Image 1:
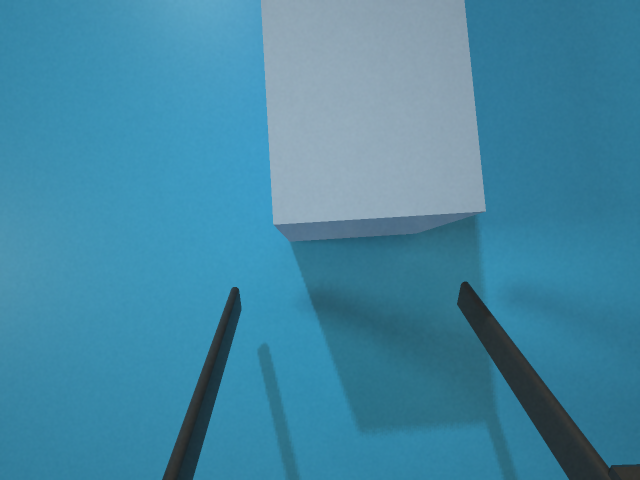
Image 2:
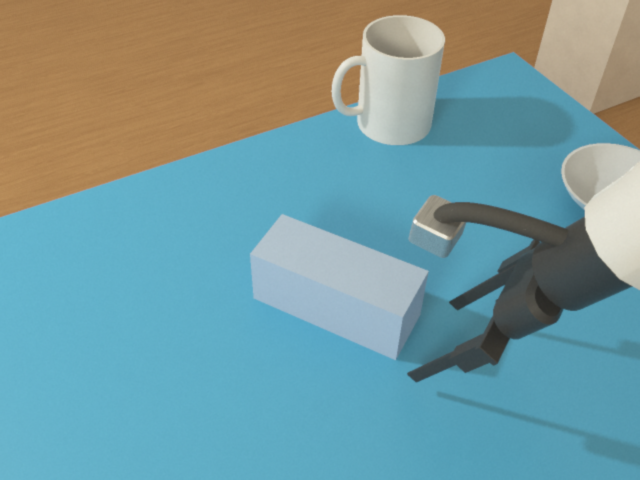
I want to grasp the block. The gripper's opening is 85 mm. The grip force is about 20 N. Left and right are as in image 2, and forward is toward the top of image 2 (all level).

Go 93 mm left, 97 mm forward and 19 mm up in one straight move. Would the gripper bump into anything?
Yes.
